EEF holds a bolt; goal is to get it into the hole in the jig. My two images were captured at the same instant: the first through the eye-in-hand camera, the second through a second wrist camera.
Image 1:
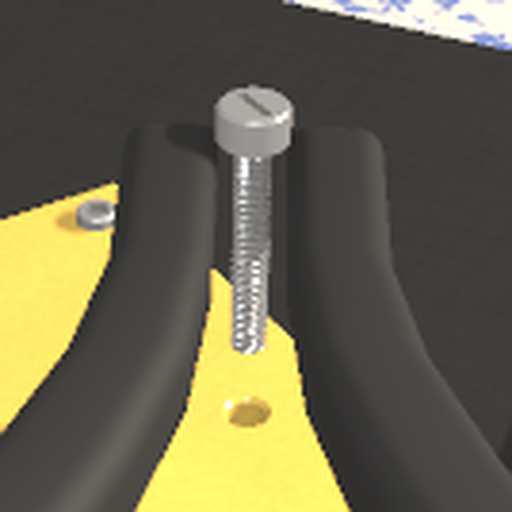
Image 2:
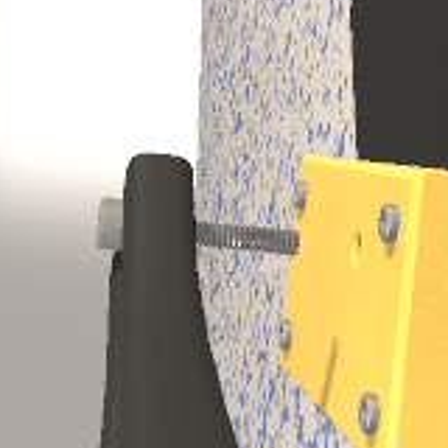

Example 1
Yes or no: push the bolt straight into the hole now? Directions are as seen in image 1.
Yes. It's lined up and straight, so slide it straight in.
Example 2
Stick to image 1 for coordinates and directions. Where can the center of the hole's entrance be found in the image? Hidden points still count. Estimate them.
(246, 411)
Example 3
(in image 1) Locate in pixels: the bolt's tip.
(248, 344)
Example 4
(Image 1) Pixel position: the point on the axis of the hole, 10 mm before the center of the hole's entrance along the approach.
(248, 311)
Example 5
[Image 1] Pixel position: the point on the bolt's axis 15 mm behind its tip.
(252, 186)
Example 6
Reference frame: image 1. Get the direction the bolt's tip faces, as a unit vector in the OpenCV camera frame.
[-0.02, 0.86, 0.51]
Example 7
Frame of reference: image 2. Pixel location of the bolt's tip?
(296, 243)
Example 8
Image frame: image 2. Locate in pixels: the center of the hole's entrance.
(356, 249)
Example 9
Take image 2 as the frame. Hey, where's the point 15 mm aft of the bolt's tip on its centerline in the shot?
(163, 229)
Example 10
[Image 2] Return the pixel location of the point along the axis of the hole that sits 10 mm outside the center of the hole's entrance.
(268, 240)
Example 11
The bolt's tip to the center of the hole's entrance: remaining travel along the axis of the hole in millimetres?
6.8 mm
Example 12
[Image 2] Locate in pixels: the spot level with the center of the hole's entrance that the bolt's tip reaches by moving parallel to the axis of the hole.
(356, 249)
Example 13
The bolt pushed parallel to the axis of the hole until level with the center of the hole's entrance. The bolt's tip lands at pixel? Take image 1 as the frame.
(246, 411)
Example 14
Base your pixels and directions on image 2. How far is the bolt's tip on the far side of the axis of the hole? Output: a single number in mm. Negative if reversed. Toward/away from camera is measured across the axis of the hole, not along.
0.0
